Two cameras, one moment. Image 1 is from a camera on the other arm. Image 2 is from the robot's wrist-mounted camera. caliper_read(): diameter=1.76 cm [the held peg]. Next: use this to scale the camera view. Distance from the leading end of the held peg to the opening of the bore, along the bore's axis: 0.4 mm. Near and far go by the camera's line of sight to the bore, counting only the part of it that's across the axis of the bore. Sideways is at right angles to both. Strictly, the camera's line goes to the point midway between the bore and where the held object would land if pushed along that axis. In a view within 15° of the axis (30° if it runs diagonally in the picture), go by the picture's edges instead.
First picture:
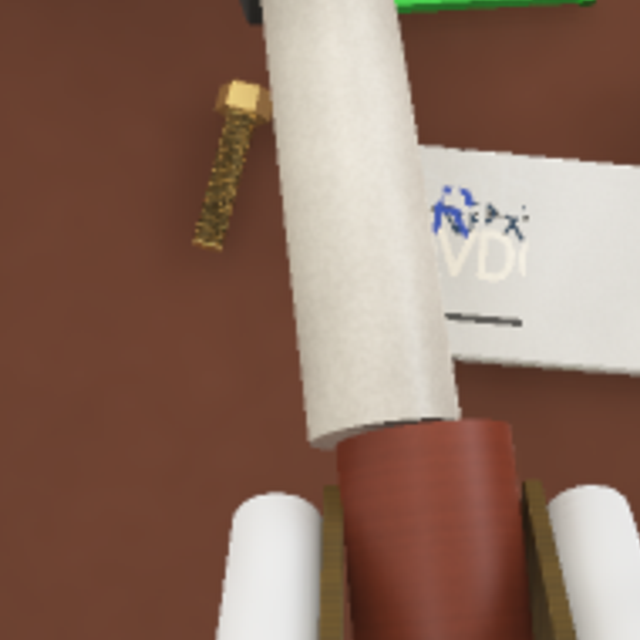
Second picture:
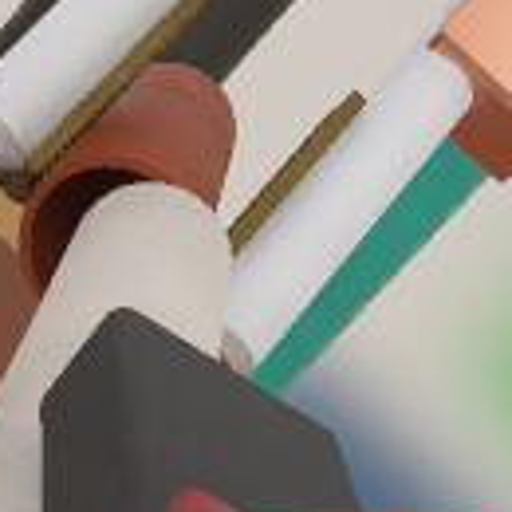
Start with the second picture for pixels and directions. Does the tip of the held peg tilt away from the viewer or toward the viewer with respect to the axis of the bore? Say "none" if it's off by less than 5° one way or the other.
none
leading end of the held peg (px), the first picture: (385, 435)
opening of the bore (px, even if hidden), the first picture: (422, 437)
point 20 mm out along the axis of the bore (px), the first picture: (404, 275)
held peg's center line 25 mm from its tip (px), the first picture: (358, 232)
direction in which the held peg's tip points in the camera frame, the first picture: [0.11, 0.91, -0.40]
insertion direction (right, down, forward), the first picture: [0.08, 0.92, -0.39]
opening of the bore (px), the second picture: (109, 246)
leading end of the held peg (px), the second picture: (151, 260)
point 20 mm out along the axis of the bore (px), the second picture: (81, 302)
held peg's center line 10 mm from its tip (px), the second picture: (142, 289)
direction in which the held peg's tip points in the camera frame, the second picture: [0.16, -0.36, 0.92]
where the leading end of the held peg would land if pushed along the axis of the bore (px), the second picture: (151, 259)
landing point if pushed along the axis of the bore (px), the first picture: (385, 438)
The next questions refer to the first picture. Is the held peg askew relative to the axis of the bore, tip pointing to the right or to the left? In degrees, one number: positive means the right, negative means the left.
2
